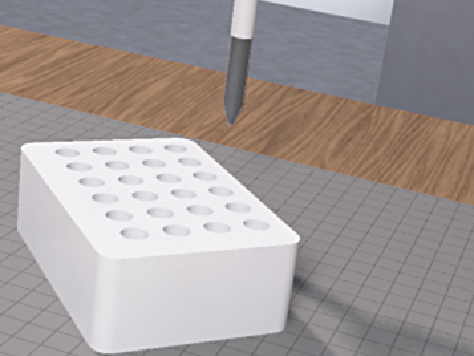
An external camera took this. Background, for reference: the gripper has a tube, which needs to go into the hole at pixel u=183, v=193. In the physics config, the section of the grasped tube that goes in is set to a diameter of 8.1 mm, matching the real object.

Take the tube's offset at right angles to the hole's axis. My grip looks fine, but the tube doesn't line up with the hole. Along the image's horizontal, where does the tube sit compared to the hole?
To the right of it.

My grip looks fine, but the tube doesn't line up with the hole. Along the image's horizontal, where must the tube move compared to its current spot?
To the left of it.

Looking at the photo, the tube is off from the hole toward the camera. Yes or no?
No

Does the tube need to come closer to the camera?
Yes.
